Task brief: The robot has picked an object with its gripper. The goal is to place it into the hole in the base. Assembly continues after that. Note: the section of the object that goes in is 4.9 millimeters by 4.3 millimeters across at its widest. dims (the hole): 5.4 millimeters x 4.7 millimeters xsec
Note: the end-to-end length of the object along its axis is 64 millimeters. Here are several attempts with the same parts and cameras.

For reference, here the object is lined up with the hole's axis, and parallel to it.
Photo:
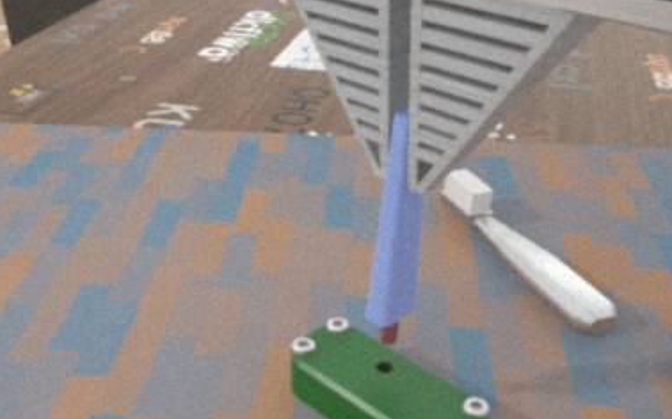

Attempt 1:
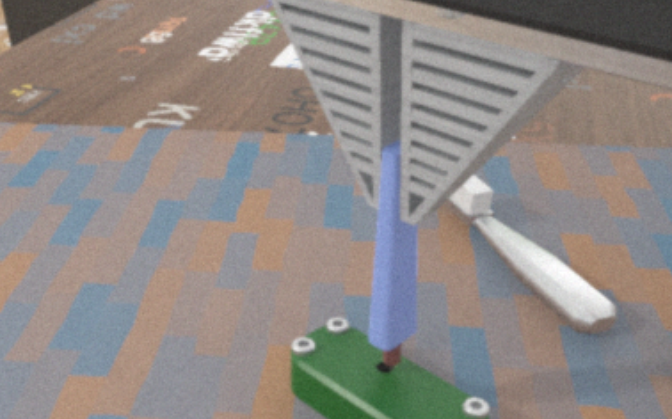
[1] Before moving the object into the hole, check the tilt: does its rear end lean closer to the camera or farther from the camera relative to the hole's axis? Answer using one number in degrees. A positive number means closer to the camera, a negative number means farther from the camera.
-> +2
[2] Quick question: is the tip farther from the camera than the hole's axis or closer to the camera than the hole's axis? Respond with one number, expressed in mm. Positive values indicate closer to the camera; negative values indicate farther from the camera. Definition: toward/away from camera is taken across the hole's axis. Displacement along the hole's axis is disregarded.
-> +0.3
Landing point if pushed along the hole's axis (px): (390, 368)

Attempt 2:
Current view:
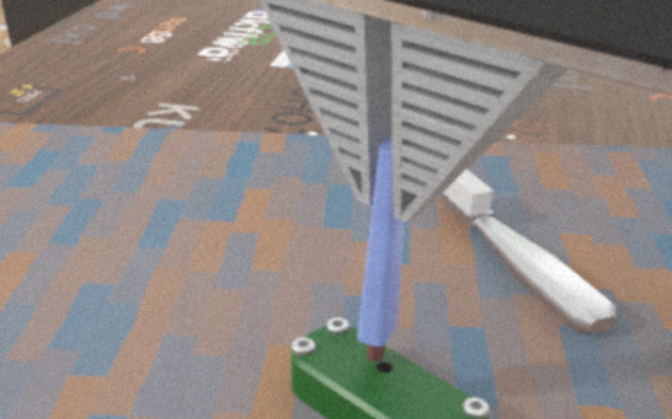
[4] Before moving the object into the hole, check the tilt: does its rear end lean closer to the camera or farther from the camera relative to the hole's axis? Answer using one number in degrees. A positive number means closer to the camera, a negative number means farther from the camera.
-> +1
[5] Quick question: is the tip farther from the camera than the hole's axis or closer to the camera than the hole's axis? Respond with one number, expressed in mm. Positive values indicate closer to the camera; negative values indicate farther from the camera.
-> -2.1
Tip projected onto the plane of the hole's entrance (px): (375, 361)

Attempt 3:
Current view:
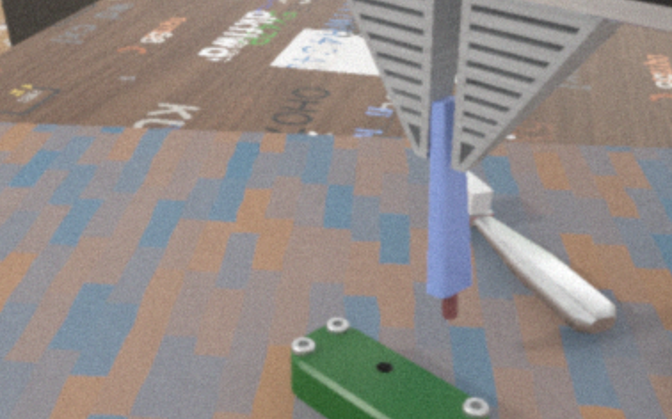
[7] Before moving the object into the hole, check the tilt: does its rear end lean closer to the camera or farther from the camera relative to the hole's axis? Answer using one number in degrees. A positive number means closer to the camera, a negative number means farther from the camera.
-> -7
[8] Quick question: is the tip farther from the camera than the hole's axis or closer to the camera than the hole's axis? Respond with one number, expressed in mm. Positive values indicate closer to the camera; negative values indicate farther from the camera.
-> -26.4
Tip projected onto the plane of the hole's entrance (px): (449, 321)

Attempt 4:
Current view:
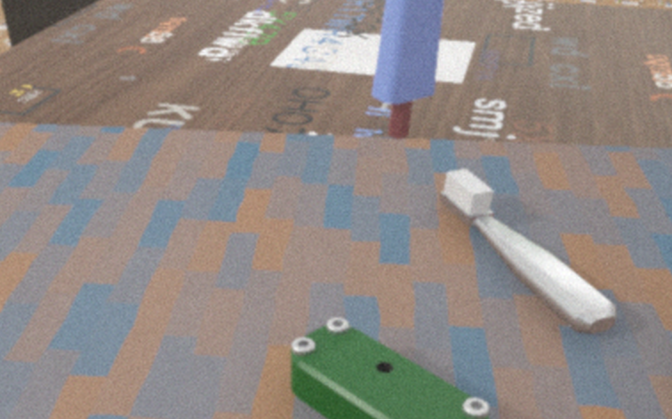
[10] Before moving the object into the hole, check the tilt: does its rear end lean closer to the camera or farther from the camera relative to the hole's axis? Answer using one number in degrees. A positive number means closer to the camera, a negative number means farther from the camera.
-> +1
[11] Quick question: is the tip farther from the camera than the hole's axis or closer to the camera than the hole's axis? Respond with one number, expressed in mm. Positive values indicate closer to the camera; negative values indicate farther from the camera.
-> -2.7
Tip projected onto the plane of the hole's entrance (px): (375, 360)
